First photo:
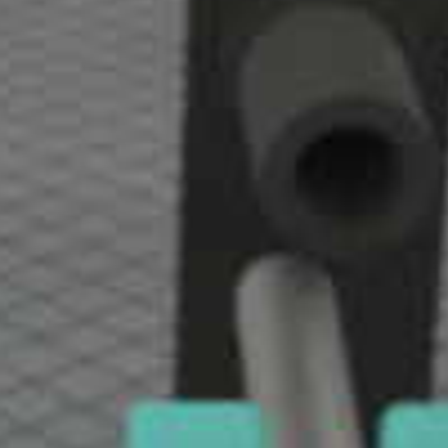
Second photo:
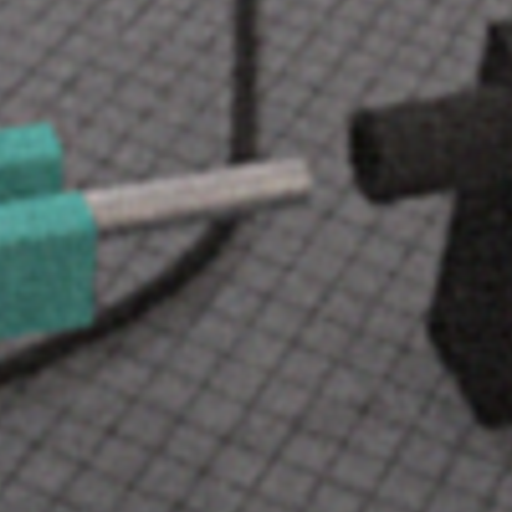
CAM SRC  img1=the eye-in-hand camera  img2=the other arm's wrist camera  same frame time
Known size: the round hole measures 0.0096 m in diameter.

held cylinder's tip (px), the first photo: (285, 297)
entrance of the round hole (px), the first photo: (349, 179)
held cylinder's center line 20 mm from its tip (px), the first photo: (301, 410)
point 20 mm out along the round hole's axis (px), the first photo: (375, 275)
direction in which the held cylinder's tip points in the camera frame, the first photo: [0.03, -0.33, 0.94]
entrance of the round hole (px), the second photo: (366, 158)
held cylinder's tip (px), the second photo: (301, 180)
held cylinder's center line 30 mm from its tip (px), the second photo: (117, 212)
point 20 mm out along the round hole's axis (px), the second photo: (244, 179)
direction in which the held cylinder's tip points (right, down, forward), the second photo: [0.95, -0.12, 0.29]
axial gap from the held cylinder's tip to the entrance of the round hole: 7.6 mm
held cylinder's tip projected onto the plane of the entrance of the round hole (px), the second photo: (345, 172)
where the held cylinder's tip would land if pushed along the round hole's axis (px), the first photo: (278, 261)
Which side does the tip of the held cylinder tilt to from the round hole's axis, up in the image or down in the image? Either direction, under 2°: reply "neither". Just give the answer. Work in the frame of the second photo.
neither
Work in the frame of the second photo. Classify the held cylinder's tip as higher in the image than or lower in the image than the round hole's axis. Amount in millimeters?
lower, 1.7 mm
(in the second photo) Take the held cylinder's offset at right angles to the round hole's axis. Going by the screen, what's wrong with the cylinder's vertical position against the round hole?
It's low
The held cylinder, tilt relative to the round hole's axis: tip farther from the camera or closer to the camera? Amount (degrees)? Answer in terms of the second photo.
closer, 1°
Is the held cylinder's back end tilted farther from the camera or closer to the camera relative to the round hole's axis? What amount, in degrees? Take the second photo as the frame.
farther, 1°
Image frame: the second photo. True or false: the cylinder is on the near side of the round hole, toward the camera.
False
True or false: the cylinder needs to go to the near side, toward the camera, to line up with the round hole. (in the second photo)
True
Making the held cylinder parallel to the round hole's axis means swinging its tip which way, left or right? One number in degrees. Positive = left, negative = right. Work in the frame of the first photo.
+1
